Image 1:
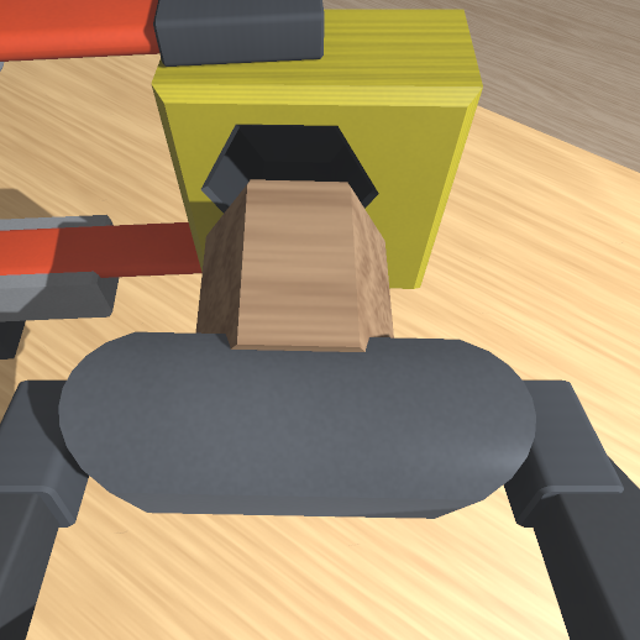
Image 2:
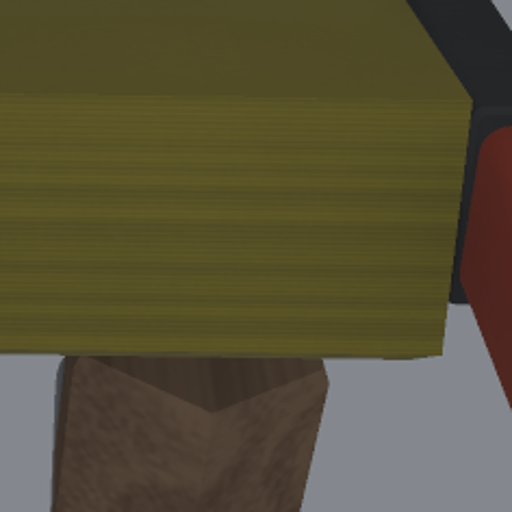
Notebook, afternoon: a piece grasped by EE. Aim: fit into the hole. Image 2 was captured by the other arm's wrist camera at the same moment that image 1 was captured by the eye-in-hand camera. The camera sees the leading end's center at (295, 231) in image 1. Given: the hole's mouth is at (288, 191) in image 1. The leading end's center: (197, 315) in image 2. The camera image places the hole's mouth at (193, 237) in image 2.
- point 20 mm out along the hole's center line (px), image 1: (280, 274)
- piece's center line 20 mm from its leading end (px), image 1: (295, 334)
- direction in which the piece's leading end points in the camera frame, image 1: [0.02, -0.88, 0.47]
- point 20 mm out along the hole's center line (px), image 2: (188, 395)
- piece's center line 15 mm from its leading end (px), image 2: (180, 421)
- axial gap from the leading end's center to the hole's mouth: 11 mm
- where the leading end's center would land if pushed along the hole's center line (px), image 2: (200, 228)
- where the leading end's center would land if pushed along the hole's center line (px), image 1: (299, 188)
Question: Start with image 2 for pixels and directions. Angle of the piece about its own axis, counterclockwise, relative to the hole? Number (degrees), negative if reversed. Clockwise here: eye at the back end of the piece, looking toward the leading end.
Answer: -3
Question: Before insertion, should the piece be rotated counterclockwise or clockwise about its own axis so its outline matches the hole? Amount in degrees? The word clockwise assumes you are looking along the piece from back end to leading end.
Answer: 3 degrees counterclockwise
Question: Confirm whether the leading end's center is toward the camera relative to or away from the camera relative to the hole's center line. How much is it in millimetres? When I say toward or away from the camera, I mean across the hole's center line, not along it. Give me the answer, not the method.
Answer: 2 mm away
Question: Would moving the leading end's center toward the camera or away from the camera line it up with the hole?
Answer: toward
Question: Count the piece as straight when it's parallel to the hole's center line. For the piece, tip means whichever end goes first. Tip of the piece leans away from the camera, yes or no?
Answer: No
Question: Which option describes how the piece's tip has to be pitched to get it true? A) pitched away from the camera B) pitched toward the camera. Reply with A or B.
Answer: A
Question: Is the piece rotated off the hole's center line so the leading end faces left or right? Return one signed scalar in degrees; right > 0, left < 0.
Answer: 6
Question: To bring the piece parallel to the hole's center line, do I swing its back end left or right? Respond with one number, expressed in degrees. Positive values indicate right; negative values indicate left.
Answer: 6
